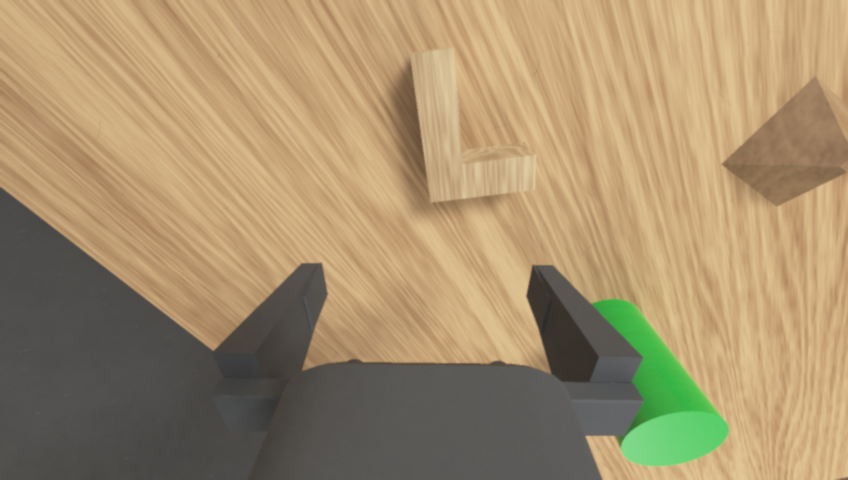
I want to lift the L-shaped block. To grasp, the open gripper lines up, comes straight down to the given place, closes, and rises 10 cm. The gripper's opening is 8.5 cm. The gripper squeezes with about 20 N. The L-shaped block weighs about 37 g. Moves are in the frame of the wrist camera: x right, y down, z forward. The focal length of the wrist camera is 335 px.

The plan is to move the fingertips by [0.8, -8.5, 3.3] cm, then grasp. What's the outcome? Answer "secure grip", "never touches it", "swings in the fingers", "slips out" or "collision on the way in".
secure grip

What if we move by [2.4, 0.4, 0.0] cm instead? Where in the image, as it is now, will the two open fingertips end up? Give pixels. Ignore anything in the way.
[383, 289] and [587, 291]

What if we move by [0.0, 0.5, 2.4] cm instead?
[339, 283] and [513, 284]

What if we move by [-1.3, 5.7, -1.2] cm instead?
[282, 432] and [505, 435]

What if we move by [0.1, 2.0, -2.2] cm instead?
[309, 342] and [549, 345]
